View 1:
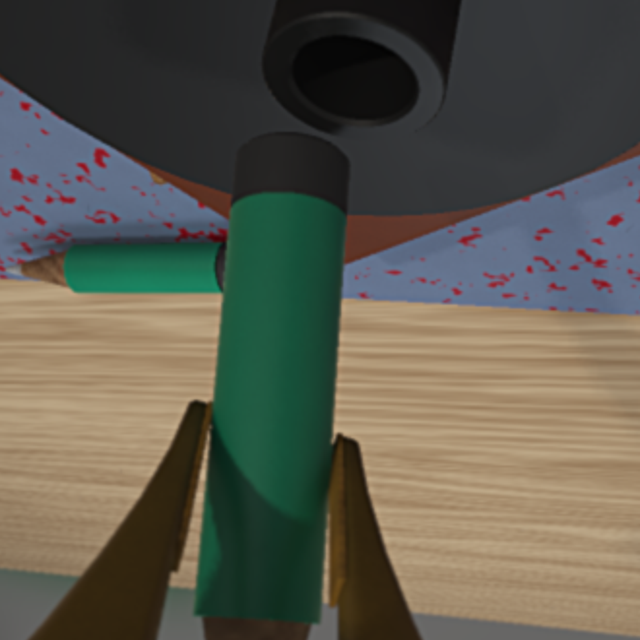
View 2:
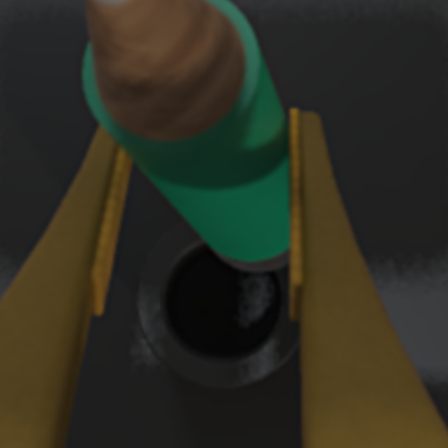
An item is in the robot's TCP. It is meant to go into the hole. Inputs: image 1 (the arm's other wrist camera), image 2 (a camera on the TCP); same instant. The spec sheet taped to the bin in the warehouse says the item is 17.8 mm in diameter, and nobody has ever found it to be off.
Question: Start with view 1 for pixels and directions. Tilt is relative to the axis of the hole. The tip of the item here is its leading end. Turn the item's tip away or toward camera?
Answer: away
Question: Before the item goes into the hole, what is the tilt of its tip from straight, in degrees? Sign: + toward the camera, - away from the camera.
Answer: +7°
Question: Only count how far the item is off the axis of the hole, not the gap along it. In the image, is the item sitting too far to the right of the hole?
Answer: No
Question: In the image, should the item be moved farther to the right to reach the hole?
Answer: Yes
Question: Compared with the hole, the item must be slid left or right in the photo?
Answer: Right
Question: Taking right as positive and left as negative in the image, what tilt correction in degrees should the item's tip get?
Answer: 8°
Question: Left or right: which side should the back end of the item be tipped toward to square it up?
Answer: Left
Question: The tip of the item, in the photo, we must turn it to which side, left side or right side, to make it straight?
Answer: right
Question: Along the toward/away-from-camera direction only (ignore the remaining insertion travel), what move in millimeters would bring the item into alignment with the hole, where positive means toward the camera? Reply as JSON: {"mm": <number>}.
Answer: {"mm": 12}
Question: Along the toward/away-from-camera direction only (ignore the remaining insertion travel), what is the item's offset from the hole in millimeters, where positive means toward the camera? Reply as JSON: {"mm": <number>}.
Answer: {"mm": -12}
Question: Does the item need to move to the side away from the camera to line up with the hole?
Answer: No
